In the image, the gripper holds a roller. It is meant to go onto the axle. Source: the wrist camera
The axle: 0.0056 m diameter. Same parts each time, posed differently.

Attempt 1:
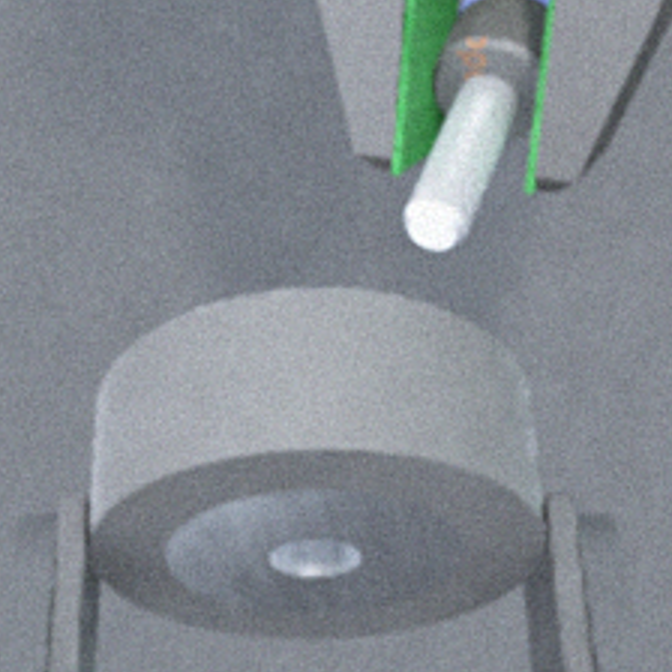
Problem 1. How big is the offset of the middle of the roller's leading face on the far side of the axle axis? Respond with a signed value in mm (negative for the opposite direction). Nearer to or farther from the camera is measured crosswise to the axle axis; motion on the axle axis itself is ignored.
-2.7

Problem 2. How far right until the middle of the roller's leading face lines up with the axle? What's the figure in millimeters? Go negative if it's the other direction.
3.1

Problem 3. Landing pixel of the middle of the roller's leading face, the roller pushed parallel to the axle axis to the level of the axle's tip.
(407, 197)

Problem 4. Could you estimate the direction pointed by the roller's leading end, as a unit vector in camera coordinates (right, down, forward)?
[0.00, -0.89, 0.46]

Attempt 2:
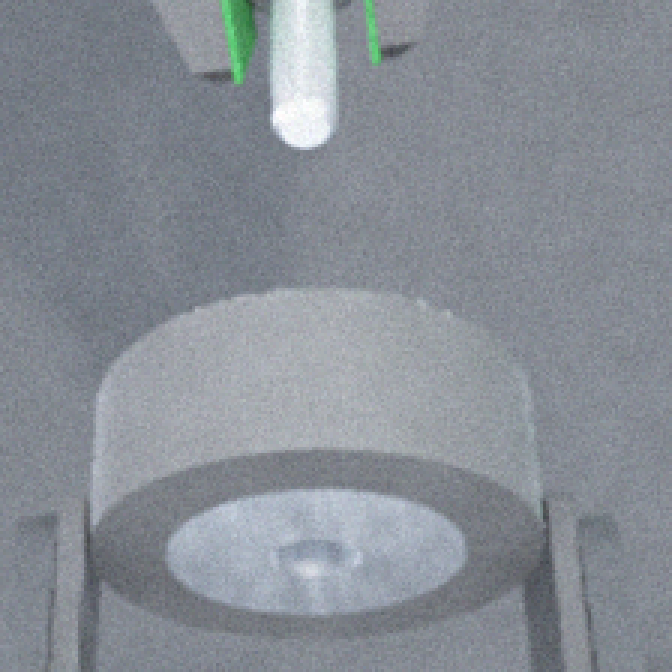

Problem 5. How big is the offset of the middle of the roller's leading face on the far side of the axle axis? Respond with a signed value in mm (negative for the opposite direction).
0.0

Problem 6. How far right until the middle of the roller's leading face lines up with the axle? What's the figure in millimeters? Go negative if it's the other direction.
0.0

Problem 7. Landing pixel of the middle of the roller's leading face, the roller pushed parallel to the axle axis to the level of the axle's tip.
(305, 130)

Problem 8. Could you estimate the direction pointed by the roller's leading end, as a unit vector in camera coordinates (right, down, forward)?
[0.00, -0.89, 0.46]

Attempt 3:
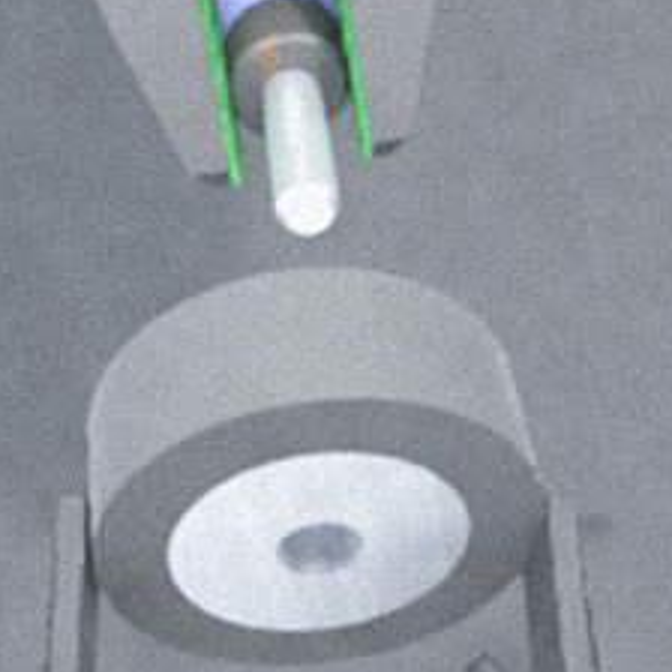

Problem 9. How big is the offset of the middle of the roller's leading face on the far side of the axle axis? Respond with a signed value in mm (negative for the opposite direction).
0.2

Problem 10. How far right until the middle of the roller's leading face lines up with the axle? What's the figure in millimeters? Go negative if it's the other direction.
3.1

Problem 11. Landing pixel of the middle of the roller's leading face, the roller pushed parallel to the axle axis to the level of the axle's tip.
(274, 222)

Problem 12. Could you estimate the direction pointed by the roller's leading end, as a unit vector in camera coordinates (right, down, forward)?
[-0.09, -0.79, 0.61]

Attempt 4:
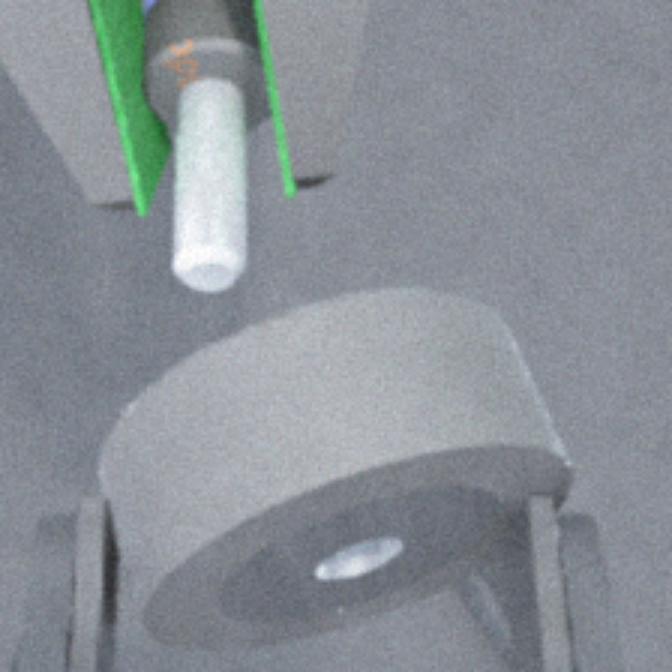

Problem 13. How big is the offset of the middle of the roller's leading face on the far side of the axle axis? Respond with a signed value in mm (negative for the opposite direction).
1.3

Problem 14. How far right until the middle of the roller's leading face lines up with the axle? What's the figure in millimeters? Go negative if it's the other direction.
-7.3

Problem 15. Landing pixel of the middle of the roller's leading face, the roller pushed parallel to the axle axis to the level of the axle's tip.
(301, 286)

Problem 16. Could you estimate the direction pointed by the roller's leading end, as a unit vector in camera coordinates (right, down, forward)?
[-0.30, -0.87, 0.38]

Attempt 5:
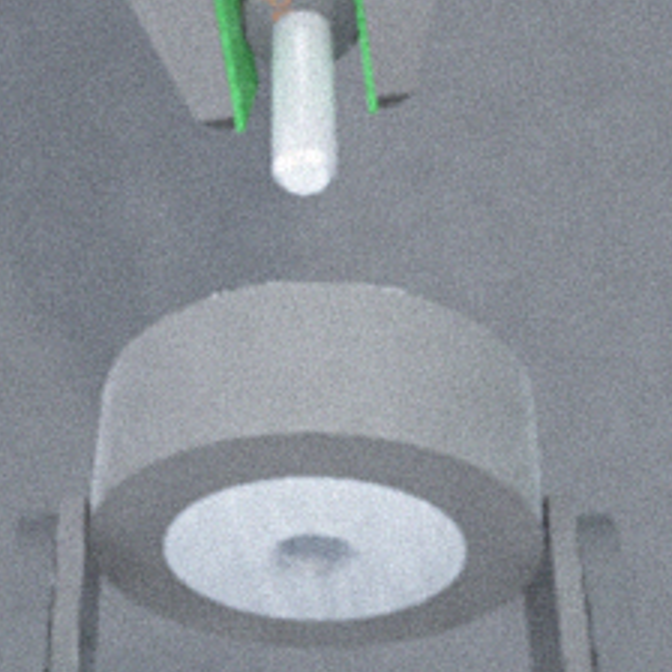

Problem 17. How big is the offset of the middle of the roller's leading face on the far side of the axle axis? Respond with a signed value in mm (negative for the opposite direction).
-5.2

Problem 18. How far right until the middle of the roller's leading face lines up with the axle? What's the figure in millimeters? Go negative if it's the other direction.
-0.5

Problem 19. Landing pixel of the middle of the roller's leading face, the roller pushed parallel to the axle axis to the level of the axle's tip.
(310, 138)

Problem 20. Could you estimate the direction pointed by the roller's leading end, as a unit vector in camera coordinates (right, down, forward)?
[0.04, -0.86, 0.51]
